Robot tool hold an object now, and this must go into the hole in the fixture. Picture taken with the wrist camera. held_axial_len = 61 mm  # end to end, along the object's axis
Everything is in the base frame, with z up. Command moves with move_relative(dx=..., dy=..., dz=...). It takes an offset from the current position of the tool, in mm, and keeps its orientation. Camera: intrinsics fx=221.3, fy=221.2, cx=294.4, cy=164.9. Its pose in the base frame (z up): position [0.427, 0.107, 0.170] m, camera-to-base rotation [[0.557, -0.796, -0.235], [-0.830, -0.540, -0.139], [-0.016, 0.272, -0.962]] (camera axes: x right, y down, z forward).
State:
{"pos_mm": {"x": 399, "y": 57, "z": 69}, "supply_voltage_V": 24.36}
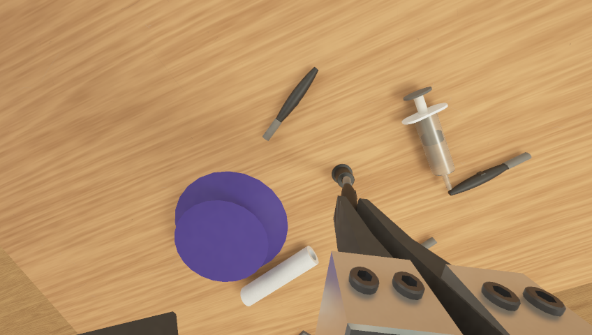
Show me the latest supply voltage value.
24.36 V
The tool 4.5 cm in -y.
move_relative(dx=0, dy=-45, dz=0)
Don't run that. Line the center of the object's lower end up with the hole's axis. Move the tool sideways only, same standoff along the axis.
move_relative(dx=-1, dy=-1, dz=0)
